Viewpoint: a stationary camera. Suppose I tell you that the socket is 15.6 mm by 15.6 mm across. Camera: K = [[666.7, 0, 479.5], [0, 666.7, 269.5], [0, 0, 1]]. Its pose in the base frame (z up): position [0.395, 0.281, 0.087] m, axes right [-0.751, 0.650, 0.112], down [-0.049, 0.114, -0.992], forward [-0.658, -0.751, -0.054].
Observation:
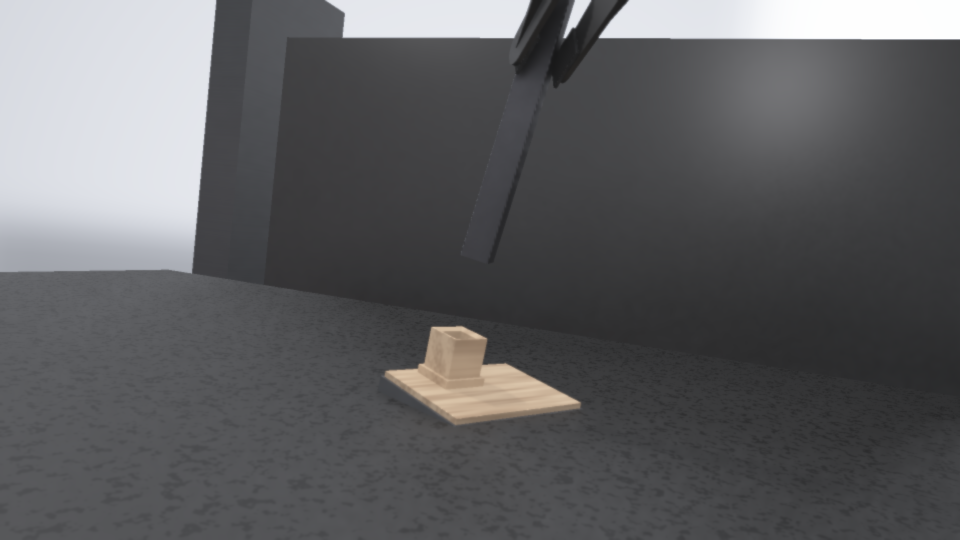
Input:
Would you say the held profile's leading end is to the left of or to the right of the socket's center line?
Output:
right
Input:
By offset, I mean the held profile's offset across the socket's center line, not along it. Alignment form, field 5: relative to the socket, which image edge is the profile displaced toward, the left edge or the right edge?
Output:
Right edge
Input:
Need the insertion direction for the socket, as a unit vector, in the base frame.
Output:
[0.00, -0.13, -0.99]
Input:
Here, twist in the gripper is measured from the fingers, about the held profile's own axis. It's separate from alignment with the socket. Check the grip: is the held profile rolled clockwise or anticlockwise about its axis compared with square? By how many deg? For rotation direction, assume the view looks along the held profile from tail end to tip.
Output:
clockwise, 30.0°
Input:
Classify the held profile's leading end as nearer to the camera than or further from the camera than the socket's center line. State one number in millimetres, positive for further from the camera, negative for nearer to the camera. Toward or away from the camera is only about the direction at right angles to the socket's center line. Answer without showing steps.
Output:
-0.9
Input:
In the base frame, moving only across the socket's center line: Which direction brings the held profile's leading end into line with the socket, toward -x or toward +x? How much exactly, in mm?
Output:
+x, 0.5 mm
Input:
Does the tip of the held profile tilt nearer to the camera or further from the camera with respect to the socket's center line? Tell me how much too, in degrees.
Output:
nearer, 0.5°
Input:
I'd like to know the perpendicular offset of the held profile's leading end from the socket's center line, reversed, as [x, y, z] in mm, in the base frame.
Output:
[0.5, -1.6, 0.2]
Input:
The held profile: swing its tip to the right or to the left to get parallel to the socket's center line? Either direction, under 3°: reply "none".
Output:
right
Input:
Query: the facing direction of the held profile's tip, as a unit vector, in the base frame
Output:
[0.08, -0.19, -0.98]
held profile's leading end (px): [477, 258]
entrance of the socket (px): [459, 332]
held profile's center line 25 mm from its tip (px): [491, 211]
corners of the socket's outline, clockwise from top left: [438, 328], [461, 328], [480, 337], [456, 338]
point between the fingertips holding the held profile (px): [534, 68]
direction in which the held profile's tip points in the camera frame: [-0.29, 0.95, 0.14]
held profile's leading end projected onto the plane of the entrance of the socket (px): [462, 333]
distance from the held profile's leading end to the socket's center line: 1.7 mm
